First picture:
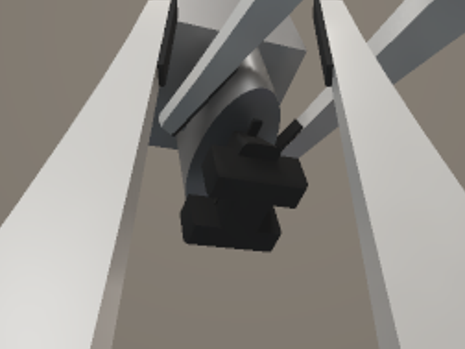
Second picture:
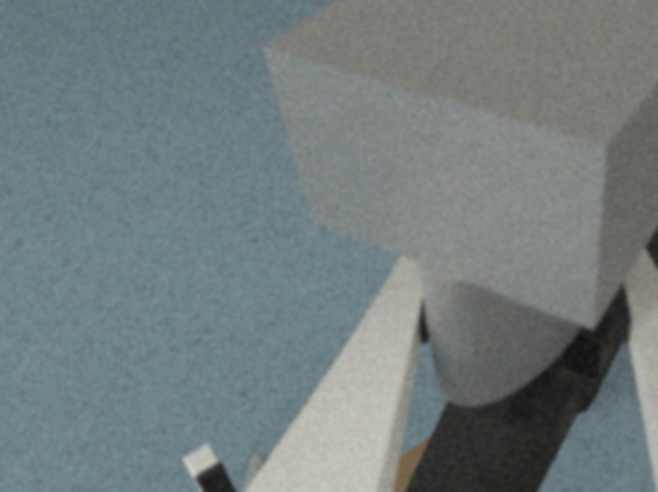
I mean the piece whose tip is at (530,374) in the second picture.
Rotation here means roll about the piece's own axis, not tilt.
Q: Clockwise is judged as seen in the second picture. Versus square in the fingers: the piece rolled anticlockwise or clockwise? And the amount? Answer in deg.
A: Clockwise, 28°

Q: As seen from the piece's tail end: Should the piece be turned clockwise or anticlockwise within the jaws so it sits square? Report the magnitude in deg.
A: Anticlockwise, 28°

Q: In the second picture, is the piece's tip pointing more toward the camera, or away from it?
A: Away
